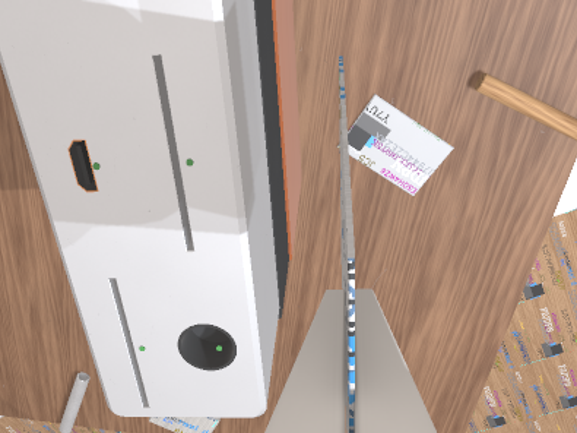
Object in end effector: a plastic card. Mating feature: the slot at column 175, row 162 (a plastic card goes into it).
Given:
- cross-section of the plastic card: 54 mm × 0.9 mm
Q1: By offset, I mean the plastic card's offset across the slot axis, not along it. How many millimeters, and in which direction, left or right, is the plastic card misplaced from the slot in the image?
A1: 42.2 mm, right
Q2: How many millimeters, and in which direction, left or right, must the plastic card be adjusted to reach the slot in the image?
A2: 42.2 mm, left
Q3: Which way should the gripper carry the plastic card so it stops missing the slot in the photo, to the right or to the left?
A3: It should carry it to the left.
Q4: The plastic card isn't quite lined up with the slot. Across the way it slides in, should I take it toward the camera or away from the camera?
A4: away
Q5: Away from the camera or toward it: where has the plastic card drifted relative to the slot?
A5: Toward it
